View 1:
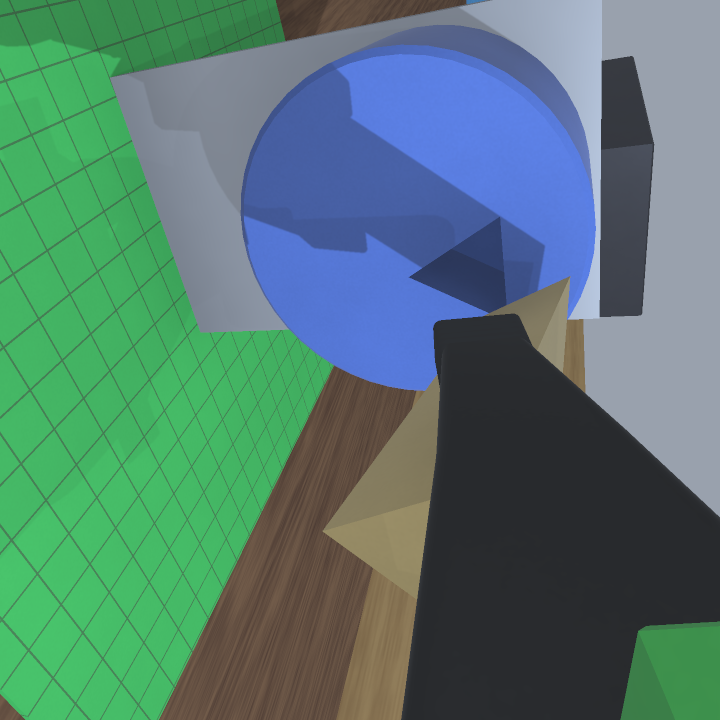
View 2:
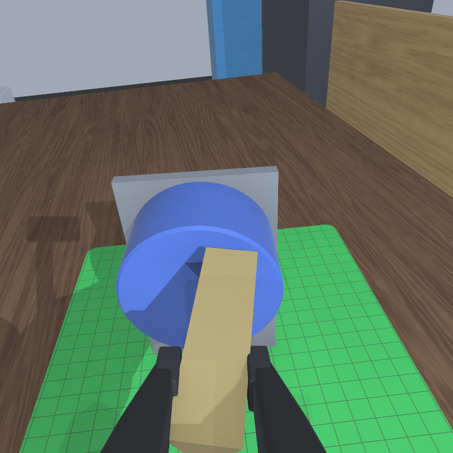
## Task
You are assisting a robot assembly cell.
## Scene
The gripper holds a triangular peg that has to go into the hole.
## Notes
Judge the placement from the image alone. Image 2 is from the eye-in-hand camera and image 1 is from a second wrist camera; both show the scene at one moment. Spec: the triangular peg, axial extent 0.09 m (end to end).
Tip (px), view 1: (535, 323)
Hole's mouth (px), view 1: (471, 273)
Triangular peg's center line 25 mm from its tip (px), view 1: (516, 362)
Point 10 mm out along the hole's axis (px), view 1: (466, 289)
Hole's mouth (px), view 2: (213, 273)
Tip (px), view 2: (231, 260)
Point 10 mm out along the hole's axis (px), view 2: (213, 285)
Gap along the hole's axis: 10.0 mm
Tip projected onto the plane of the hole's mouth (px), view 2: (230, 248)
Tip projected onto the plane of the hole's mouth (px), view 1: (537, 305)

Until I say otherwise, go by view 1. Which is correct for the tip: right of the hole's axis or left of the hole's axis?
Right

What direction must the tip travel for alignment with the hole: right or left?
Left

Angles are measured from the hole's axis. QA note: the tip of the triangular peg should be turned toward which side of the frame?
Left

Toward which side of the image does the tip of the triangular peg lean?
Right

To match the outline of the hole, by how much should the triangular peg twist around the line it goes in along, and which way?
Anticlockwise, 5°.

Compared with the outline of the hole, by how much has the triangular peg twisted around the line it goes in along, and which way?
Clockwise, 5°.

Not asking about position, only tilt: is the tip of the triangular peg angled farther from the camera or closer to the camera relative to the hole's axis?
Farther

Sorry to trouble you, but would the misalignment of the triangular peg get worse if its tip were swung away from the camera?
Yes

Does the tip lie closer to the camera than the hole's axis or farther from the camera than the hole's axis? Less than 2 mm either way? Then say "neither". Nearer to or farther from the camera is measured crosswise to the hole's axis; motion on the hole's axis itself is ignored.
Farther

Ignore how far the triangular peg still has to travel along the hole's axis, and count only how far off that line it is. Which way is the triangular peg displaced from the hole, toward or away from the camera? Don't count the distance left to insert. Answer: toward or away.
away

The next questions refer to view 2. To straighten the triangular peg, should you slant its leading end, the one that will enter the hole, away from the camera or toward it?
away

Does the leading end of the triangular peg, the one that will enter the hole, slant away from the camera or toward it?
toward

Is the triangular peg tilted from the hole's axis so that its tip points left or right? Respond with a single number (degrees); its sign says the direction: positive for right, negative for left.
+8

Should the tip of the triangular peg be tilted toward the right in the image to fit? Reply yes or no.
no
